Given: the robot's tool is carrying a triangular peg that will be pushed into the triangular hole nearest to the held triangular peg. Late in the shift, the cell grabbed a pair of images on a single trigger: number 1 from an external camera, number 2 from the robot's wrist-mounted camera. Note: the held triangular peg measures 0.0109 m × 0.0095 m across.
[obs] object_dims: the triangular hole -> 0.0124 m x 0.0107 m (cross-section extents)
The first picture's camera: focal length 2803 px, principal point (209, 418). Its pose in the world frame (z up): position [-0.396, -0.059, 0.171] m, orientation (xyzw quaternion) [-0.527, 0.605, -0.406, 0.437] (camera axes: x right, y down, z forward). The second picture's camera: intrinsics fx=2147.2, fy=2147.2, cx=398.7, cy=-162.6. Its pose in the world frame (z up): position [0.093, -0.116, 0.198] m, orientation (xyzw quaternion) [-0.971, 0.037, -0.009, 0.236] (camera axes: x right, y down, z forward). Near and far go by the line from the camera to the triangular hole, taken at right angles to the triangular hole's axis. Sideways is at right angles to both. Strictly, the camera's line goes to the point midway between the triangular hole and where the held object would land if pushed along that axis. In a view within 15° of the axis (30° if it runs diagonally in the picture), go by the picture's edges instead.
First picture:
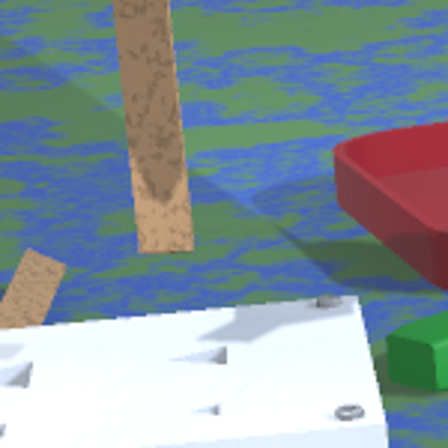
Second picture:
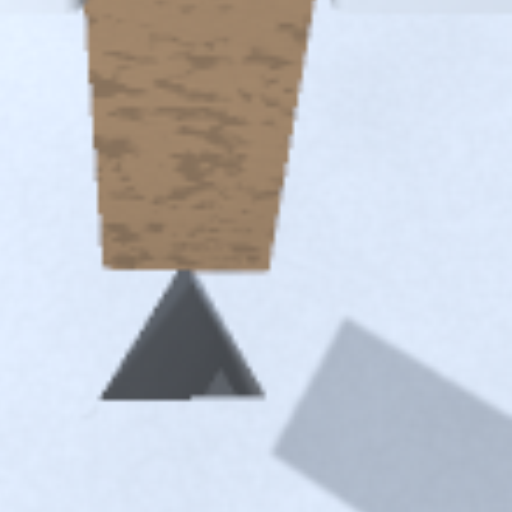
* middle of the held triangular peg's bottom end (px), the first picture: (175, 250)
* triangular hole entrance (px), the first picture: (207, 356)
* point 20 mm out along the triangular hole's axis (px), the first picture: (195, 246)
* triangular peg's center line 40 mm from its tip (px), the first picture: (151, 21)
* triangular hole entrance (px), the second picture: (183, 350)
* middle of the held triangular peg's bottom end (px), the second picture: (187, 226)
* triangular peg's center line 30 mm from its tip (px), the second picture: (196, 61)
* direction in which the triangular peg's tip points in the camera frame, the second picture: [-0.10, 0.46, 0.88]
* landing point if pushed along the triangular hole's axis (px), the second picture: (210, 302)
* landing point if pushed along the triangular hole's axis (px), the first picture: (186, 355)
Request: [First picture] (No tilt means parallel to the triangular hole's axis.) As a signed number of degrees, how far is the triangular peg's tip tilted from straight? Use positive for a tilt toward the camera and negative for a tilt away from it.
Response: +5.8°
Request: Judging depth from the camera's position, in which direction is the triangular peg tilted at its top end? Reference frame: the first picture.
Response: Away from the camera's position
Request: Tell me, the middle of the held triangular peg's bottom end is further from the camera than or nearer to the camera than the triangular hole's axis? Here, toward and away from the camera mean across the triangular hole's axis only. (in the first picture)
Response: further
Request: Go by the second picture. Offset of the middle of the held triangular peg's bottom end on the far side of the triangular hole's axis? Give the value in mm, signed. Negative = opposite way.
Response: 2.8
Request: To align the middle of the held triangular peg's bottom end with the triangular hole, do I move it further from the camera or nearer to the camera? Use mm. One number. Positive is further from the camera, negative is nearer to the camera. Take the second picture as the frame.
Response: -2.8
